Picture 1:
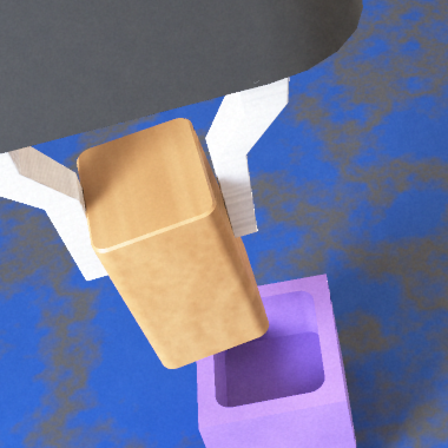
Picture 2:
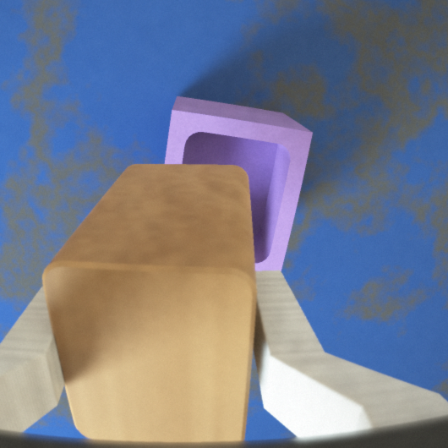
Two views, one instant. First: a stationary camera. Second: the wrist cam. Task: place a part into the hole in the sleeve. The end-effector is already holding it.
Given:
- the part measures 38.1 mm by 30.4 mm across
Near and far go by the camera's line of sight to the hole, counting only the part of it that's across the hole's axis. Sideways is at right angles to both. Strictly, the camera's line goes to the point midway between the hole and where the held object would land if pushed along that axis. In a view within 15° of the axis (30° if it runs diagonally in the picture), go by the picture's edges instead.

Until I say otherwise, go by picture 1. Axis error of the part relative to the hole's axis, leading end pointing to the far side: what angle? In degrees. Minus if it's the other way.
2
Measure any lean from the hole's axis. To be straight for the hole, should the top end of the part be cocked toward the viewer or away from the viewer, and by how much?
Away from the viewer, 2°
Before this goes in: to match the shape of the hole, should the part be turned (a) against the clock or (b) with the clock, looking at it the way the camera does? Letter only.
b
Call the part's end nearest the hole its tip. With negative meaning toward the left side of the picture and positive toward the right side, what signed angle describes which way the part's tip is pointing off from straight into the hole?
+6°
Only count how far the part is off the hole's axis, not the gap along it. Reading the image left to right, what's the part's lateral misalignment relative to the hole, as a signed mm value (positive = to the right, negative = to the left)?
-13.1 mm
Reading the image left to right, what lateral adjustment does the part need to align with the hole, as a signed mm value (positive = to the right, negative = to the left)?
+13.1 mm
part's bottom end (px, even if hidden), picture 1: (205, 302)
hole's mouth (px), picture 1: (266, 346)
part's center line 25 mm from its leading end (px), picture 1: (176, 246)
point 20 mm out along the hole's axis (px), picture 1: (254, 303)
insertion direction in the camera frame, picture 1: [0.06, 0.71, 0.70]
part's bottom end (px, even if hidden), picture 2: (186, 236)
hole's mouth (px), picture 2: (229, 201)
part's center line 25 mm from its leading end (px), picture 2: (172, 288)
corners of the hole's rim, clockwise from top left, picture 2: (186, 129), (293, 146), (267, 265), (169, 252)
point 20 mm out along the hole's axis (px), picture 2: (235, 224)
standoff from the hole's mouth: 26.9 mm
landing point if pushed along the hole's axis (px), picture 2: (187, 202)
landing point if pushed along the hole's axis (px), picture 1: (224, 360)
